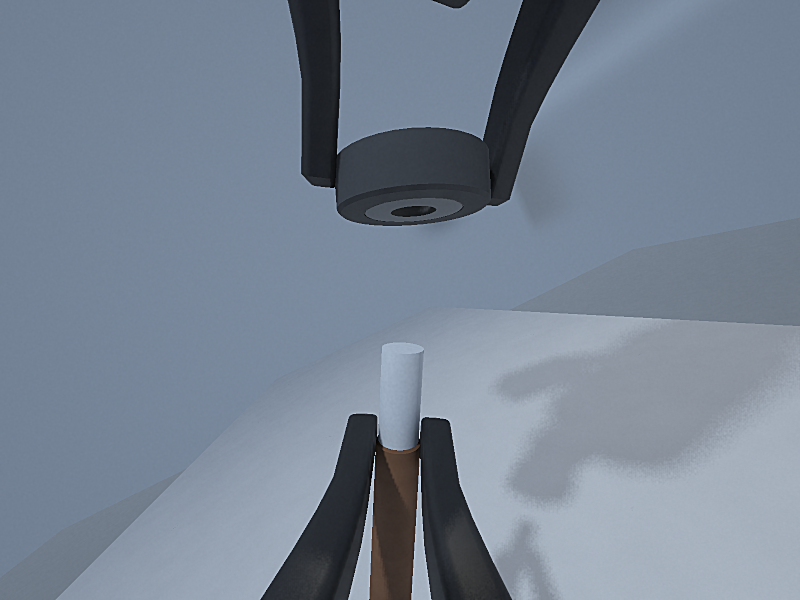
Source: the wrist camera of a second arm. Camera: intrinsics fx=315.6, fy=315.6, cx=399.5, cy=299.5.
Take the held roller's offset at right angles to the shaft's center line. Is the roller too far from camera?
Yes
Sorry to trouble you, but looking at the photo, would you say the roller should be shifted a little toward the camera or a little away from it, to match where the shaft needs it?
toward
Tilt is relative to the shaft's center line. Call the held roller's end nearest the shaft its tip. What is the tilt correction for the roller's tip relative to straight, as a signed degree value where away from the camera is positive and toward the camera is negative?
+4°
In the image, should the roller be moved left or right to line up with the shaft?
Left
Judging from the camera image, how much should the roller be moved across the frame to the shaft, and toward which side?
0.8 mm toward the left
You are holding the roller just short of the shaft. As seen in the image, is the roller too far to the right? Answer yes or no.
Yes
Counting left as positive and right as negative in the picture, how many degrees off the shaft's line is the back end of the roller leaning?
7°
